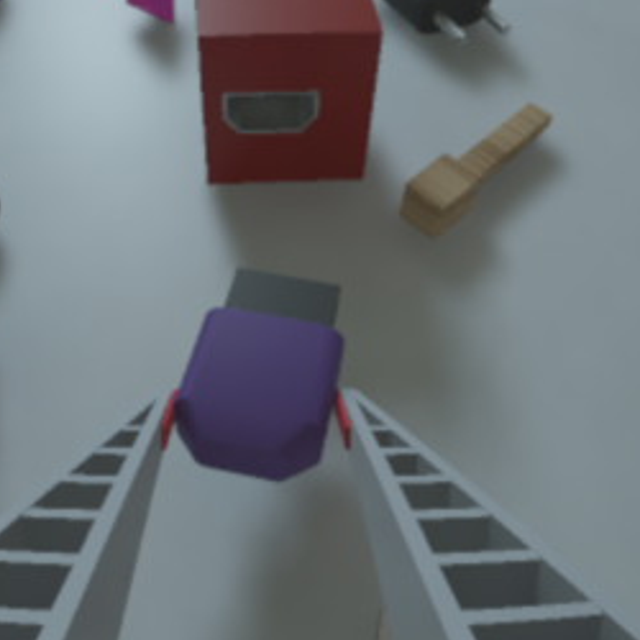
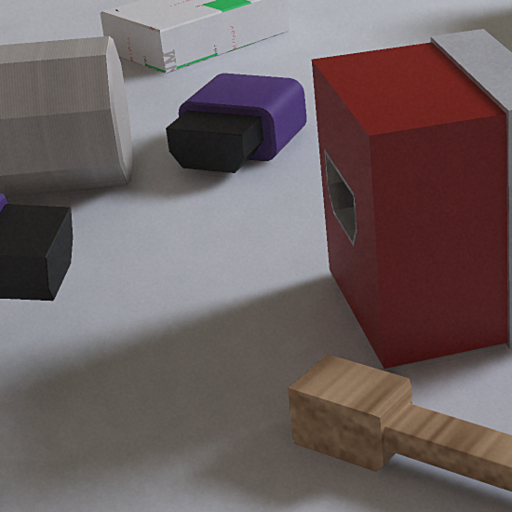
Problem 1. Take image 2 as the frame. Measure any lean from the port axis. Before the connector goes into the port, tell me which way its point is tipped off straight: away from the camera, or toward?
Toward

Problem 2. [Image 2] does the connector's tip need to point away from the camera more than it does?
yes

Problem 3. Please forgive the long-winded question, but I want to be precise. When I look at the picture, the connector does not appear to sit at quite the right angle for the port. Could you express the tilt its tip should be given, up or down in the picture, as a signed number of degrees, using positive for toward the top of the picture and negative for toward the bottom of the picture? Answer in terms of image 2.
+13°

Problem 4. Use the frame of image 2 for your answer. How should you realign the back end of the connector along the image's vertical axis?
Tilt it down

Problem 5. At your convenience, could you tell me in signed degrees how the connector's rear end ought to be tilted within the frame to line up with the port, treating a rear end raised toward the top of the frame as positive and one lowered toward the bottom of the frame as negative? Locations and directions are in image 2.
-13°

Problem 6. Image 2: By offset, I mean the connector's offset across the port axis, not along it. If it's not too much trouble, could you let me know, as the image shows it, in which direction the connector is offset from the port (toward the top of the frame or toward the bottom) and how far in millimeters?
Toward the bottom of the frame, 2 mm

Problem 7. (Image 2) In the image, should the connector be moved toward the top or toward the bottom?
Top
